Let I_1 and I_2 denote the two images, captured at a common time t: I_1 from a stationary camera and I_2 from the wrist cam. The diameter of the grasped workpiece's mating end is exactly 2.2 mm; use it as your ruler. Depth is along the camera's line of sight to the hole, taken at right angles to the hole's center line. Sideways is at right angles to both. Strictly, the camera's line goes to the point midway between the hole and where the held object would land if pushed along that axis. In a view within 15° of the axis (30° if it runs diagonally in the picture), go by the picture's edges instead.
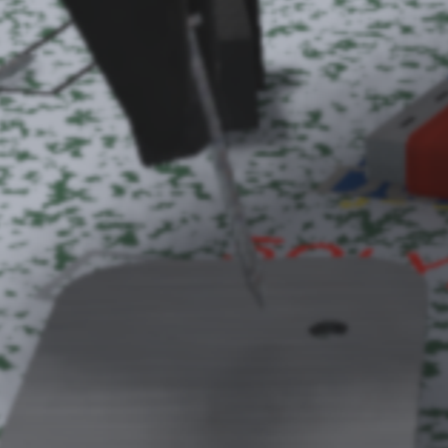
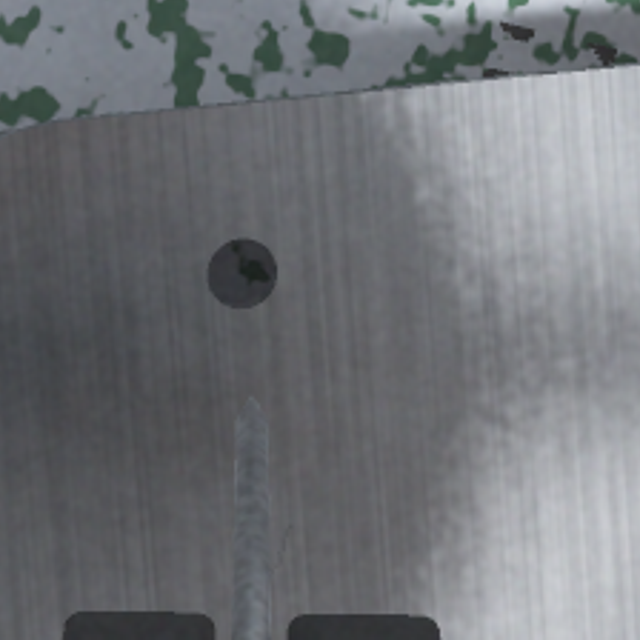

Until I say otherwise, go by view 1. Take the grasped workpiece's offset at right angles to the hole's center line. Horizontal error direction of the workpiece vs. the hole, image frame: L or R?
L

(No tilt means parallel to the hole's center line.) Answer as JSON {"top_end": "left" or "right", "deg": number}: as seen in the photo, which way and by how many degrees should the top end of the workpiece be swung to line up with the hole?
{"top_end": "right", "deg": 11}

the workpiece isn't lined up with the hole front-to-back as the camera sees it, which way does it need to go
forward, toward the camera

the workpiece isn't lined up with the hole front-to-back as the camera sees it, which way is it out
back, away from the camera

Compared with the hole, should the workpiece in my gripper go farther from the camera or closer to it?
It should go closer to the camera.

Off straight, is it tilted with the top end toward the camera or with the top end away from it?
Top away

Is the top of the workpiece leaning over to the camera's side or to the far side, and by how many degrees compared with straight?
To the far side, 12 degrees.
